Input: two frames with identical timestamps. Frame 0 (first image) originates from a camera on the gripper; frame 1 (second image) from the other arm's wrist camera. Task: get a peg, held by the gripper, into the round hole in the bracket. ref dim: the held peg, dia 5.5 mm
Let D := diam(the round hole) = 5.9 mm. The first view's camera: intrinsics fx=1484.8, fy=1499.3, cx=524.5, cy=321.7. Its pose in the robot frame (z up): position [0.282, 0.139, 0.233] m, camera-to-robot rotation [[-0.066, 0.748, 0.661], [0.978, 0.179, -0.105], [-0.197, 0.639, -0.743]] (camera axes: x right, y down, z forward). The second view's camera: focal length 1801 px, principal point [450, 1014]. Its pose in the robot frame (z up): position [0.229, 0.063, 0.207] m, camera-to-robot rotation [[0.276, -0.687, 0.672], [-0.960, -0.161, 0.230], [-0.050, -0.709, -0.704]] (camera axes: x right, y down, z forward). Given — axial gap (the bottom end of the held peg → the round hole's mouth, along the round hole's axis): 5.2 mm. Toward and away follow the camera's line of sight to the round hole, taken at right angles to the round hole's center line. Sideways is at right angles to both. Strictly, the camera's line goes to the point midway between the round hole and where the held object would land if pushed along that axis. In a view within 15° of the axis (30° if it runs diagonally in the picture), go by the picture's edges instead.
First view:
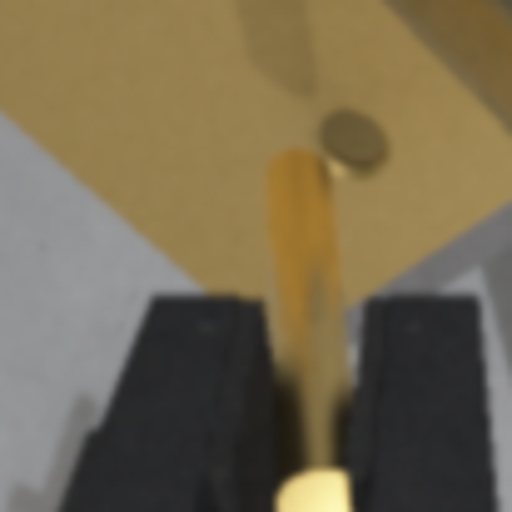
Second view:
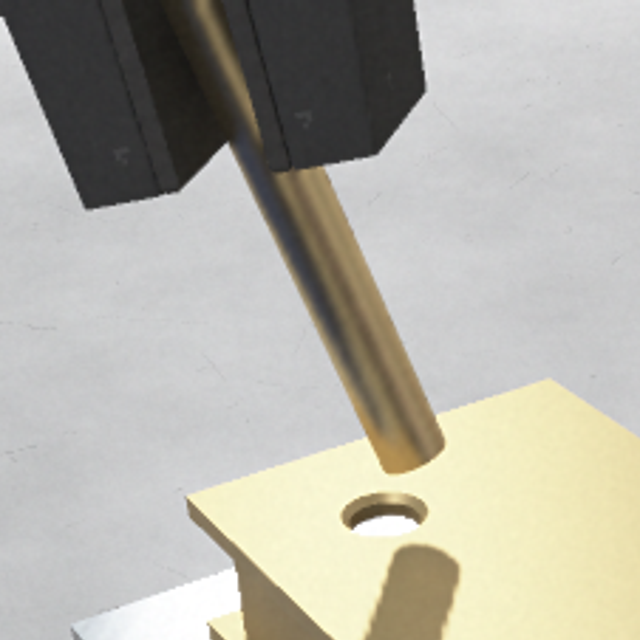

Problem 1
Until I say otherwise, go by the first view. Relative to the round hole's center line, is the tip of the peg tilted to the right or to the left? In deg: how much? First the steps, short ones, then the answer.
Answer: Tip at [298, 177]
30 mm back along its center line: [316, 428]
If it were straight, that would be at [159, 433]
The difference has a component of 135.5 px to the right
At about 15.11 px/mm, that's 135.5 / 15.11 = 9.0 mm
Its rear end leans asin(9.0 / 30) = 17° that way, so its tip points to the left
So: 17 deg left

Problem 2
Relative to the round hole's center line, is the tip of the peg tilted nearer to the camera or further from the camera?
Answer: Further

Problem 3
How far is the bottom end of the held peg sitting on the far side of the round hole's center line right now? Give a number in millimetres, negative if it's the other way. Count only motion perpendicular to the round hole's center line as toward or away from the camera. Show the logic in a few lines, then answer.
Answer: The first view: tip at [298, 177], round hole at [349, 144]
The second view: tip at [414, 455], round hole at [384, 513]
Let g be the gap along the axis, d the offset away from the first view's camera, and s the offset to the right in the first view
s ≈ -2.4 mm
In the first view it looks 4.3 mm out along the axis: 0.62 g + 0.78 d + 0.01 s = 4.3
In the second view it looks 4.2 mm out along the axis: 0.87 g + 0.35 d + 0.33 s = 4.2
Solving: g = 5.2 mm, d = 1.4 mm
So: 1.4
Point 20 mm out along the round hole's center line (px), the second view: [363, 267]
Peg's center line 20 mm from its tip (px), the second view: [302, 212]
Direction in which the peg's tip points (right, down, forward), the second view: [0.39, 0.69, 0.61]
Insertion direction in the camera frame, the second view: [0.05, 0.71, 0.70]
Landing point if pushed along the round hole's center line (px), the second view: [418, 515]
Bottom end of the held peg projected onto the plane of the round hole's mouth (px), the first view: [317, 142]

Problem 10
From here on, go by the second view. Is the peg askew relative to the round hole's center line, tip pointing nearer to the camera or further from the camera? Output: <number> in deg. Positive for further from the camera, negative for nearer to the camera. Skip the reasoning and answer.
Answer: -4

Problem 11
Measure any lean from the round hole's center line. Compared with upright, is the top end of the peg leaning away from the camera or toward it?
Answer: away
